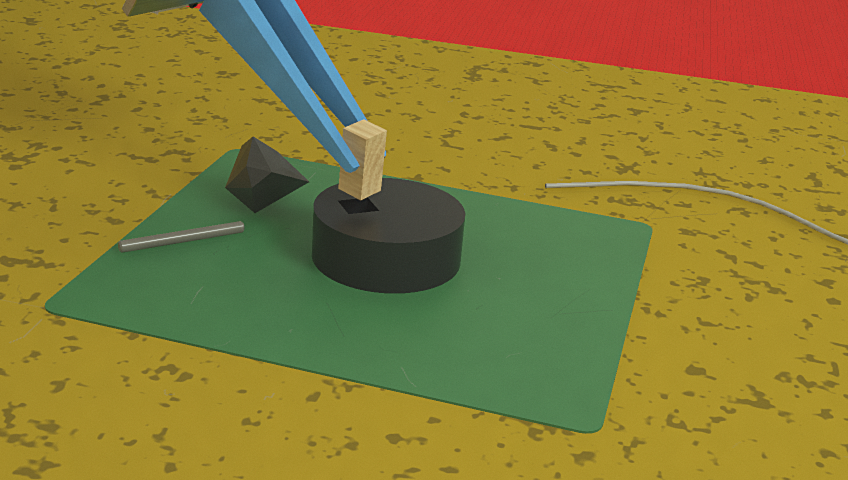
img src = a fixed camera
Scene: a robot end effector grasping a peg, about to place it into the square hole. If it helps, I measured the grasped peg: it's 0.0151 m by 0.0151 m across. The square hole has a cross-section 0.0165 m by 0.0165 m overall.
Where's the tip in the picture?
[359, 189]
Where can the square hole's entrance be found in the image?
[358, 205]
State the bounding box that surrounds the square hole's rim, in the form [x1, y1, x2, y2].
[337, 197, 379, 214]
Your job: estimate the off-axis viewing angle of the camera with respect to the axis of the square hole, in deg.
65°
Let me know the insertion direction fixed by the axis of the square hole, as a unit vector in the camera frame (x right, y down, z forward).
[-0.07, 0.89, 0.44]
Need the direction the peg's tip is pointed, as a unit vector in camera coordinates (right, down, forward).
[-0.11, 0.84, 0.53]
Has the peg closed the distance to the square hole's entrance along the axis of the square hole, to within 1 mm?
no
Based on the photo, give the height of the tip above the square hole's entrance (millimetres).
8.9 mm
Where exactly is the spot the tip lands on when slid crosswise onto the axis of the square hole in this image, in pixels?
[359, 189]
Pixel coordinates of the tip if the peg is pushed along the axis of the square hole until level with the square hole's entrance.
[358, 205]
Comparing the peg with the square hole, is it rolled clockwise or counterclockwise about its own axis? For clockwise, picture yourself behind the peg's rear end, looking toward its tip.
counterclockwise
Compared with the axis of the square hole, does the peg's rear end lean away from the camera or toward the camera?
toward
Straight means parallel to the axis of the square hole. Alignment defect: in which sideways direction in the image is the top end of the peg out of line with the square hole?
Right
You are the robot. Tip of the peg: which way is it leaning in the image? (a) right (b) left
b
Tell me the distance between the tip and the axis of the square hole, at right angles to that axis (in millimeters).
0.3 mm
